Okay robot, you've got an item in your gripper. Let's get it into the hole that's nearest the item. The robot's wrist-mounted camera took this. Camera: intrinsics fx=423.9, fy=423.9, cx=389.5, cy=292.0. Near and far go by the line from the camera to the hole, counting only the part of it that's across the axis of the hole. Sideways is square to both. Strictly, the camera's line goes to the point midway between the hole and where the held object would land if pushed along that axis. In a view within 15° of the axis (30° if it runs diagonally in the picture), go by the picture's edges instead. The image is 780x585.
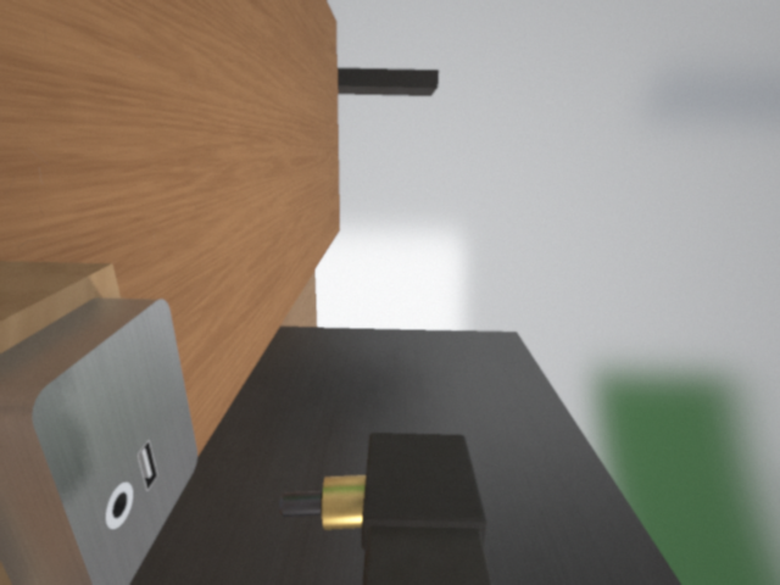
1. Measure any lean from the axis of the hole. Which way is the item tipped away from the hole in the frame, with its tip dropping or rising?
dropping

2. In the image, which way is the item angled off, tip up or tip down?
Tip down

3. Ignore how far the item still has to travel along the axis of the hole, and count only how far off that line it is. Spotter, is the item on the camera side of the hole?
No

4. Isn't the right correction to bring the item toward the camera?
Yes

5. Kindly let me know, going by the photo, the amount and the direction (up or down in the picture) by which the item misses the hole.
Up, 1.0 mm

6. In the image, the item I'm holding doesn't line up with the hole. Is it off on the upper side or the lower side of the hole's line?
upper

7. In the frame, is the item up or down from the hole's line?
It's up from the line in the frame.
